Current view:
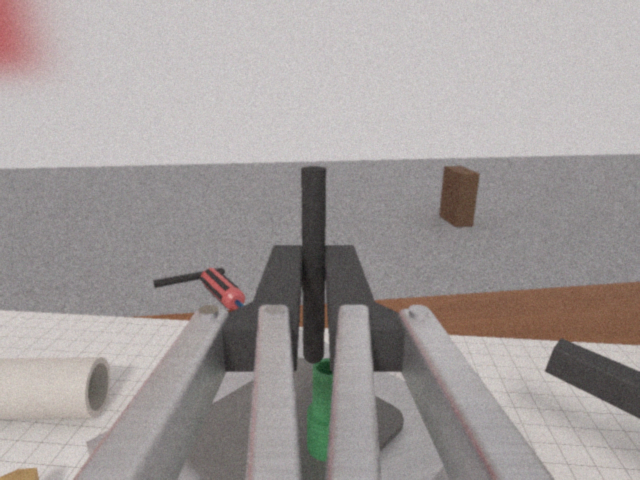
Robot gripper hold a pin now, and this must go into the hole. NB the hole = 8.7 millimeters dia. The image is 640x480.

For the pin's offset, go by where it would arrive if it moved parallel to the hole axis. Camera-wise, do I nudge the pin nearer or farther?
farther

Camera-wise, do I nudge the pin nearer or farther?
farther

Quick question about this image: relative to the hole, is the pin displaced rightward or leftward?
It's displaced leftward.

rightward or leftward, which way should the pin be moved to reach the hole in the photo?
rightward
